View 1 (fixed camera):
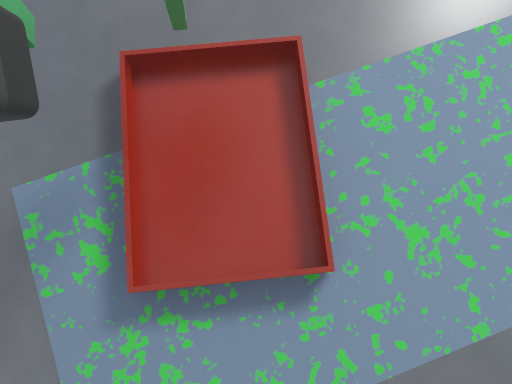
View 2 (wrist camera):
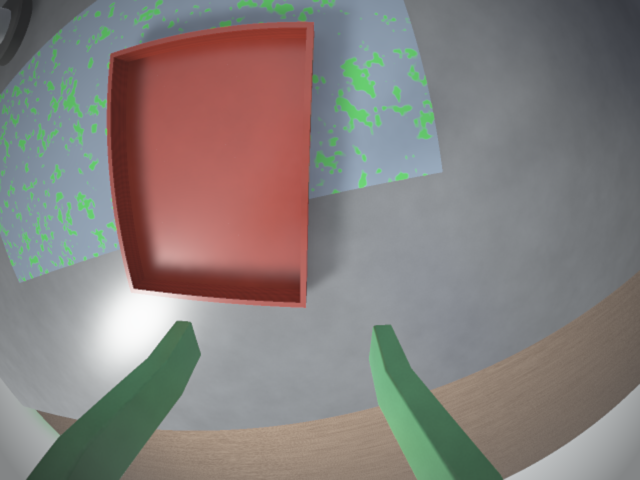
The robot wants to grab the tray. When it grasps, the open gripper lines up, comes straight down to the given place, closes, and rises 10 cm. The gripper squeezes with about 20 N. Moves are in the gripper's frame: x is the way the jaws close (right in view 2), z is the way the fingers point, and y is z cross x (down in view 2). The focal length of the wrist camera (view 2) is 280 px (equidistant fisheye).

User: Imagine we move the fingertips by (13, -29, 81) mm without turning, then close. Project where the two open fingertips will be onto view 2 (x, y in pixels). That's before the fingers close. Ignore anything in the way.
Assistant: (249, 232) and (372, 231)

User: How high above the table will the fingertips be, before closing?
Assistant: 6 mm

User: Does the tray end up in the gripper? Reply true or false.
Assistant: true

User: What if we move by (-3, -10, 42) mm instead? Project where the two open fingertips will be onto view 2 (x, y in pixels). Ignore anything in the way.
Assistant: (213, 283) and (356, 284)

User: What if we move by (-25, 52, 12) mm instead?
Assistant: (188, 384) and (318, 394)

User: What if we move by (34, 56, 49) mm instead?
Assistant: (282, 357) and (398, 354)

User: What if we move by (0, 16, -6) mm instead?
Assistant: (200, 370) and (369, 375)

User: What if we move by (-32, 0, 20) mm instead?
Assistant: (162, 312) and (305, 320)

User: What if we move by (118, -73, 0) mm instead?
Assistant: (460, 189) and (585, 201)

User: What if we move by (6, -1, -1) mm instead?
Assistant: (205, 340) and (383, 343)

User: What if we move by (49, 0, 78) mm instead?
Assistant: (300, 272) and (417, 270)
